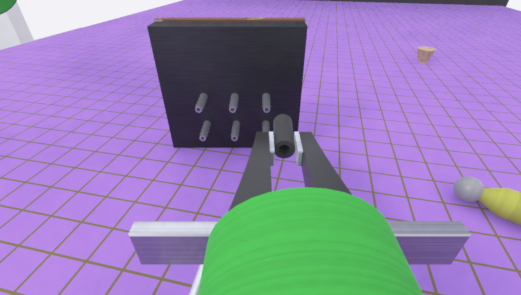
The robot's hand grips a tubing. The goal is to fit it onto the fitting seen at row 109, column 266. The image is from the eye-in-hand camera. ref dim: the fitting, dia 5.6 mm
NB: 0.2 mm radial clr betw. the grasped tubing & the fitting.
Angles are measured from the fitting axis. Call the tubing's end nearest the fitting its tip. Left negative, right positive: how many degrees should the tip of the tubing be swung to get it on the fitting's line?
-2°
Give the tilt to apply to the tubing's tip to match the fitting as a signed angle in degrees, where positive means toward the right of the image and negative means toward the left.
-2°
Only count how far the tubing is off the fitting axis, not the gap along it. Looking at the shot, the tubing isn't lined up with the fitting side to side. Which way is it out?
Right
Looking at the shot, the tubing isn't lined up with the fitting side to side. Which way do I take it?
Left
